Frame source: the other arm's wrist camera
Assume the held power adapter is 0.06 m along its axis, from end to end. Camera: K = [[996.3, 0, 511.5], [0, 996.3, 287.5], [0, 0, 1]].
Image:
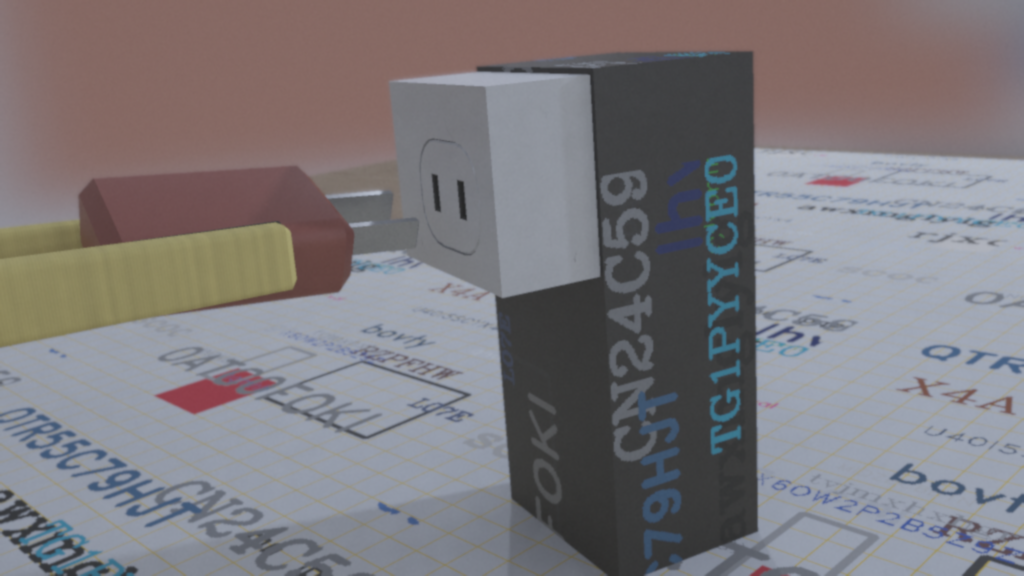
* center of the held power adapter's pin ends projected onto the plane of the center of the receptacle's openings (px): (448, 211)
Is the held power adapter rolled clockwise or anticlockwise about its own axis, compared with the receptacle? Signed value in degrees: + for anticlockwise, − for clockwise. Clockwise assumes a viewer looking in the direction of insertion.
-19
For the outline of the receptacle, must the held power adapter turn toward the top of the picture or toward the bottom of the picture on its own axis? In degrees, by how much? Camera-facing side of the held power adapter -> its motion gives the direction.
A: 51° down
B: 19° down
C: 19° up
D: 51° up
C
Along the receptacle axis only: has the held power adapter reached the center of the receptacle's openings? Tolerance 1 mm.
no
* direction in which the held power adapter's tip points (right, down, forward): [0.86, -0.12, 0.50]
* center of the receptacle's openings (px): (448, 196)
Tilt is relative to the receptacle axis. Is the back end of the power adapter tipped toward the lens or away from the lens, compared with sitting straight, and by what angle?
Toward the lens, 4°
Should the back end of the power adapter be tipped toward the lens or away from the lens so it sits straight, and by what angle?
Away from the lens, 4°
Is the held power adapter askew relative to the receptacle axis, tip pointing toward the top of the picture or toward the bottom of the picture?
down
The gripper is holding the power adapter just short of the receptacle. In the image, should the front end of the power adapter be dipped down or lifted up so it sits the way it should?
up
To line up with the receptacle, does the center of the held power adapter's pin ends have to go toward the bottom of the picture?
no
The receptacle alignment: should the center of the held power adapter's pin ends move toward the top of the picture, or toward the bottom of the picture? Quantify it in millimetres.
up, 3 mm
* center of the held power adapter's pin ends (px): (403, 218)
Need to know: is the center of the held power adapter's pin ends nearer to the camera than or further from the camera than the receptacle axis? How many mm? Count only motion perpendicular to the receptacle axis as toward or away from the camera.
further, 2 mm
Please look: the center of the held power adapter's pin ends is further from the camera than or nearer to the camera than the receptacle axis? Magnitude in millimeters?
further, 2 mm
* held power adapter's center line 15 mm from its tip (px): (335, 225)
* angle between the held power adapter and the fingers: 4°
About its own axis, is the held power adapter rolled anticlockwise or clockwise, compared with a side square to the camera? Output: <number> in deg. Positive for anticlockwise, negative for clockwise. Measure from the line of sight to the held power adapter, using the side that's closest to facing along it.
-29
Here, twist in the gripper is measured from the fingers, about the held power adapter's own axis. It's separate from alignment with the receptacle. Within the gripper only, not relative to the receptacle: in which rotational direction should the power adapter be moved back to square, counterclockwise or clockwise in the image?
Counterclockwise
